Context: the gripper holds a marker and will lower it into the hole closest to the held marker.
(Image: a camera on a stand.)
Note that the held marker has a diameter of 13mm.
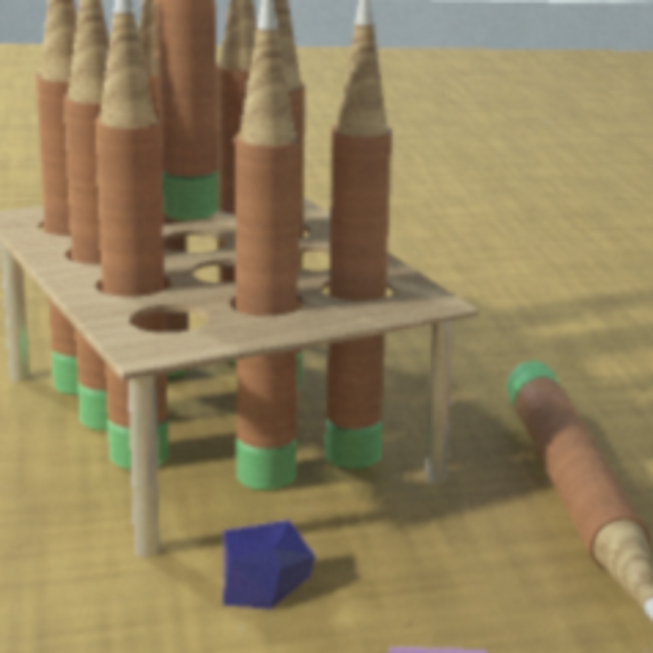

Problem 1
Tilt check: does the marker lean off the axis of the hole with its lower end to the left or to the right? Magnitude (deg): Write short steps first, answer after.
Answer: Lower end at (189, 213)
30 mm back along its center line: (187, 88)
If it were straight, that would be at (187, 88)
The difference has a component of 0.1 px to the right
At about 4.55 px/mm, that's 0.1 / 4.55 = 0.0 mm
Its top leans asin(0.0 / 30) = 0° that way
Answer: 0°
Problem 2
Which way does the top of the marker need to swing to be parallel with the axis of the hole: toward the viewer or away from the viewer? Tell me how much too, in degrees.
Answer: 0°
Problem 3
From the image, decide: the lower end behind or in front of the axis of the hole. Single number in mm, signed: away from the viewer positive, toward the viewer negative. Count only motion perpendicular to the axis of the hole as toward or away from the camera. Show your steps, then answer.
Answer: Lower end at (189, 213), hole at (192, 241)
Gap along the axis ≈ 7.4 mm
Pushed straight in, it lands at (190, 243)
Its miss has a component of 1.6 px toward the viewer
Scale that way ≈ 1.39 px/mm
Offset = 1.6 / 1.39 = 1.2 mm
Answer: -1.2
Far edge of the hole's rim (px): (192, 230)
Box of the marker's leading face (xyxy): [165, 206, 213, 220]
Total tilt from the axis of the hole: 0°
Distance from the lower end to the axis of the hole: 1.3 mm
